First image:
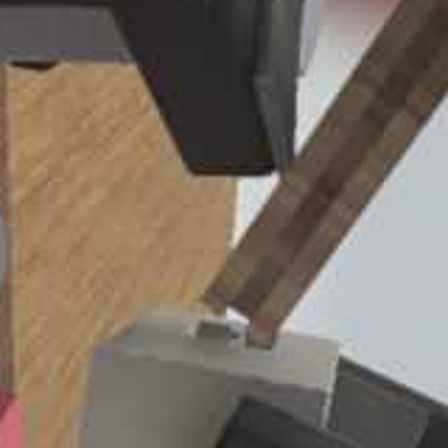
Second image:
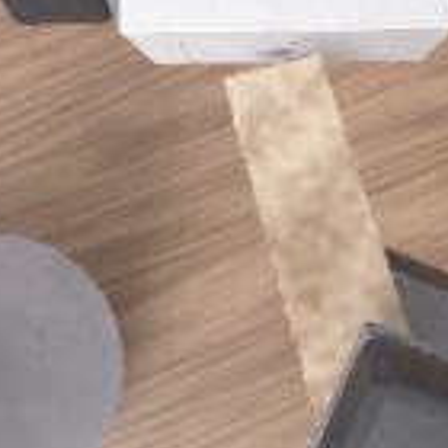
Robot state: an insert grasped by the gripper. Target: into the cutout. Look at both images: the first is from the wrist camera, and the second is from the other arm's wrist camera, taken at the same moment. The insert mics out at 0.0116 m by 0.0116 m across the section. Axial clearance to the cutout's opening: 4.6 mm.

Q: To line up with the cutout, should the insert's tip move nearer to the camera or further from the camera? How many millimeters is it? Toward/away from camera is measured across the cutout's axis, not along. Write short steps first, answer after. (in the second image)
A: The second image: tip at x=274, y=85, cutout at x=237, y=49
The first image: tip at x=241, y=311, cutout at x=232, y=334
Let g be the gap along the axis, d the offset away from the second image's camera, and s the offset to the right in the second image
s ≈ 4.5 mm
In the second image it looks 4.4 mm out along the axis: 0.99 g + 0.12 d = 4.4
In the first image it looks 0.6 mm across the axis (right is positive): -0.99 d - 0.15 s = 0.6
Solving: g = 4.6 mm, d = -1.3 mm
So: 1.3 mm further

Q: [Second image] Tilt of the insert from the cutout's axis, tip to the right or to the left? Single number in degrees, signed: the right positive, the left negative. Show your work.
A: Tip at x=274, y=85
30 mm back along its center line: x=342, y=313
If it were straight, that would be at x=276, y=332
The difference has a component of 61.0 px to the right
At about 8.63 px/mm, that's 61.0 / 8.63 = 7.1 mm
Its back end leans asin(7.1 / 30) = 14° that way, so its tip points to the left
So: -14

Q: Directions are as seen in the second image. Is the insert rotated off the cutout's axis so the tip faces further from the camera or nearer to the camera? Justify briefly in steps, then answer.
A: If it were straight, the insert would be seen about 85° from end-on
It's seen about 61° from end-on
Its back end leans 85 - 61 = 24° nearer to the camera, so its tip points further from the camera
So: Further

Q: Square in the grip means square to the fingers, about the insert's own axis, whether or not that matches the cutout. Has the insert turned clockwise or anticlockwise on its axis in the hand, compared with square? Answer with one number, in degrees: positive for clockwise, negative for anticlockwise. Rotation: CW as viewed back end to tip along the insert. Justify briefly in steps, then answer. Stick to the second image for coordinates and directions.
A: Across its tip, its midline runs from x=233, y=96 to x=314, y=74
Square in the fingers, that would run from x=234, y=98 to x=314, y=72
So it's rolled about 6° clockwise
So: 6

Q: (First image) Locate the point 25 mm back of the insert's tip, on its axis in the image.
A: x=333, y=176

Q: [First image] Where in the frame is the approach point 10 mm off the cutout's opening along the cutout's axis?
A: x=244, y=270

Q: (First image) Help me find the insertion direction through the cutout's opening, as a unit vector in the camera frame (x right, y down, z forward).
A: [-0.19, 0.98, 0.09]

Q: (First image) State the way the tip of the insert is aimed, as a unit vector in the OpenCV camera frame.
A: [-0.56, 0.76, 0.33]

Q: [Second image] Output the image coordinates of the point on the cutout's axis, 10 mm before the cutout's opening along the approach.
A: x=237, y=130

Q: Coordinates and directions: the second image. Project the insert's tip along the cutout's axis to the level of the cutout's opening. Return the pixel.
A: x=273, y=48

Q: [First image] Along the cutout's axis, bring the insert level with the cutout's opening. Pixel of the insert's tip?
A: x=235, y=341

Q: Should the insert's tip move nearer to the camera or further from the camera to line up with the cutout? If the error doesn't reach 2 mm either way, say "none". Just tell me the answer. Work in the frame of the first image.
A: Further

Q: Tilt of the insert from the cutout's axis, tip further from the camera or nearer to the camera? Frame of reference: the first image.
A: Further

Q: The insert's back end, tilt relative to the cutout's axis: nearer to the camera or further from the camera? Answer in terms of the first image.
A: Nearer

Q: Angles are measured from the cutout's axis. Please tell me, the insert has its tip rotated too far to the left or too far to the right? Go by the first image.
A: Too far to the left.

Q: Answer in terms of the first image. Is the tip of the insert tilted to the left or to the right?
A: The tip is tilted to the left.
